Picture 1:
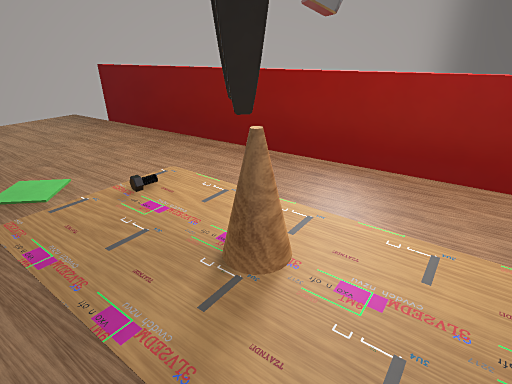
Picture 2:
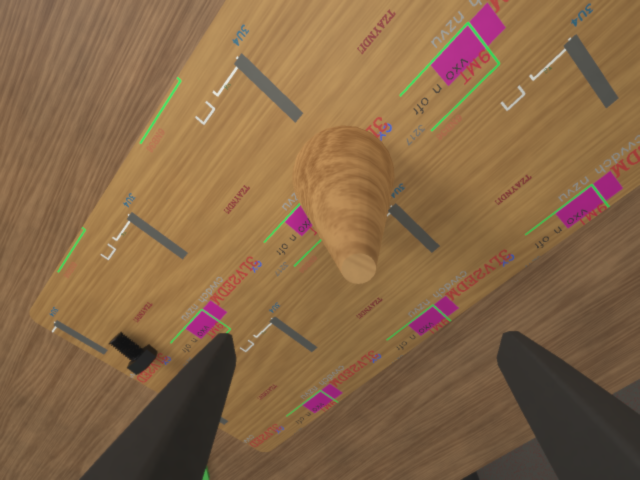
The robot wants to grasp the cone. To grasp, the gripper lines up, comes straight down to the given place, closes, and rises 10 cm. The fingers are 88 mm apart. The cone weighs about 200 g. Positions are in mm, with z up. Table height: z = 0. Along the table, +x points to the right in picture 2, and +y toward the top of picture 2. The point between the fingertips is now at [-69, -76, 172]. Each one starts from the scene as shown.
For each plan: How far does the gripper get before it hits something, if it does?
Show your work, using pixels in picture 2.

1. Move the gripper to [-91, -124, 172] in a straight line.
Path of the gripper's tip: [364, 346] to [302, 439]
Height above the table: 172 mm to 172 mm
Nothing is in the way.
Answer: All the way

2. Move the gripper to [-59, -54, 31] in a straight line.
Path of the gripper's tip: [364, 346] to [360, 184]
Height above the table: 172 mm to 31 mm
After 124 mm, the body of the gripper hits the cone at [373, 275].
Answer: About 124 mm

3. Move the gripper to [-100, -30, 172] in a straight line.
Path of the gripper's tip: [364, 346] to [263, 215]
Height above the table: 172 mm to 172 mm
Nothing is in the way.
Answer: All the way

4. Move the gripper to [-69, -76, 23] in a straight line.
Path of the gripper's tip: [364, 346] to [344, 208]
Height above the table: 172 mm to 23 mm
After 124 mm, the body of the gripper hits the cone at [358, 282].
Answer: About 124 mm

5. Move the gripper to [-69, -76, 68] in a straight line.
Path of the gripper's tip: [364, 346] to [347, 229]
Height above the table: 172 mm to 68 mm
Nothing is in the way.
Answer: All the way
